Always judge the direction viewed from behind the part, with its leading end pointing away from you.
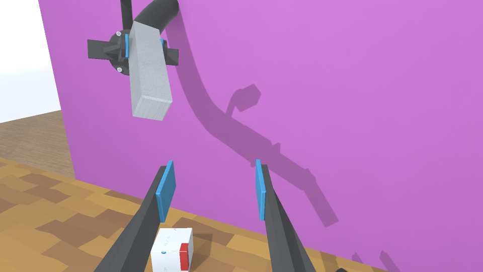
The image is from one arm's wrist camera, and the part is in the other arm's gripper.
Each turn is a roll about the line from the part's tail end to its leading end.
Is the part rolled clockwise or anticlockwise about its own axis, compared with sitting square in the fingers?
anticlockwise
